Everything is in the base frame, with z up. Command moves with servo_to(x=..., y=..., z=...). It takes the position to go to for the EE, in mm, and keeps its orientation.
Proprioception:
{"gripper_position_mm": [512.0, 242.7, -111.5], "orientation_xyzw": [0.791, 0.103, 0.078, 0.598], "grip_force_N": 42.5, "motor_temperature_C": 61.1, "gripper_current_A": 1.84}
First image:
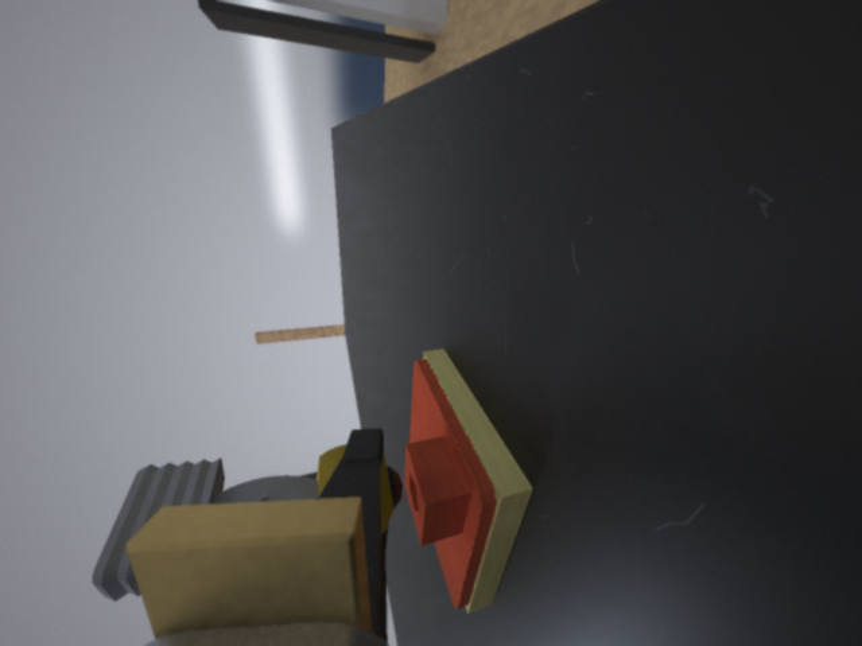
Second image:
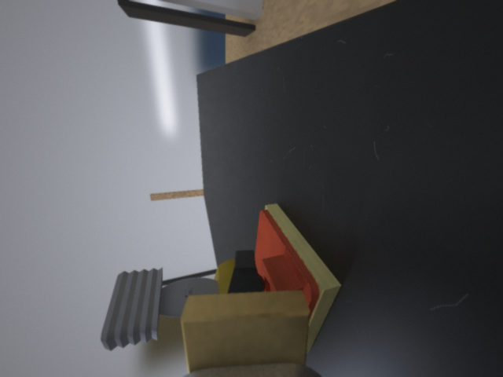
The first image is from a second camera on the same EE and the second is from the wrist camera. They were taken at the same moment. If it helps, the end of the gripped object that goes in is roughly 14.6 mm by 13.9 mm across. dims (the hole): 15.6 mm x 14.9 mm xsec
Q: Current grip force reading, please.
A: 42.5 N
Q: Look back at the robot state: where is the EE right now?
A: [512.0, 242.7, -111.5]
